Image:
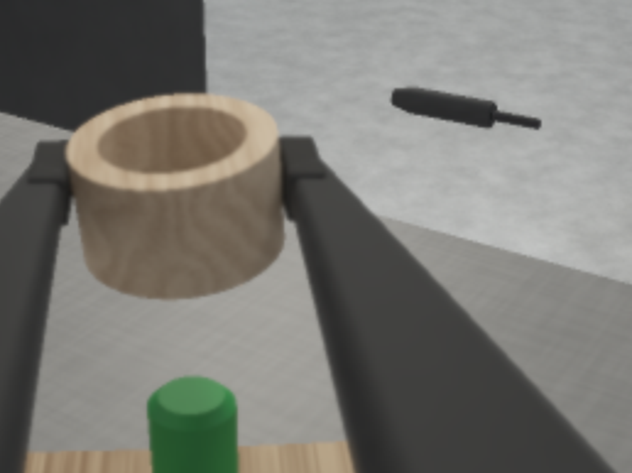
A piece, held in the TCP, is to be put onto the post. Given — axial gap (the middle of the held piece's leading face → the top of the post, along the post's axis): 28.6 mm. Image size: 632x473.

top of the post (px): (191, 394)
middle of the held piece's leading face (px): (184, 243)
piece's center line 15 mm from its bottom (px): (174, 161)
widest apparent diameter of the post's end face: 67 px
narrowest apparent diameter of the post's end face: 38 px
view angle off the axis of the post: 55°
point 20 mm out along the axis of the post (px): (186, 294)
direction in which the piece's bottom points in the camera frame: [0.09, 0.87, 0.48]
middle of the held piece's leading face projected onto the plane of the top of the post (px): (191, 390)
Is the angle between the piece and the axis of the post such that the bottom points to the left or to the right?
right
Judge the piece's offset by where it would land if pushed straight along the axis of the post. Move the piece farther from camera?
No
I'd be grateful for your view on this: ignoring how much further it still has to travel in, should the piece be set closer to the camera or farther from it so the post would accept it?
closer
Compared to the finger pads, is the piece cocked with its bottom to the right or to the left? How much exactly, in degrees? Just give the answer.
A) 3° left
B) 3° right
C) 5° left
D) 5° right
D
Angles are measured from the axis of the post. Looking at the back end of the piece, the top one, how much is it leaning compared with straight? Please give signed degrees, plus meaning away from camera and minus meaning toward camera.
-4°
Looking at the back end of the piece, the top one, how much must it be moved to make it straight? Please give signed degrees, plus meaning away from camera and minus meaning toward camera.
+4°
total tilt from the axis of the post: 5°
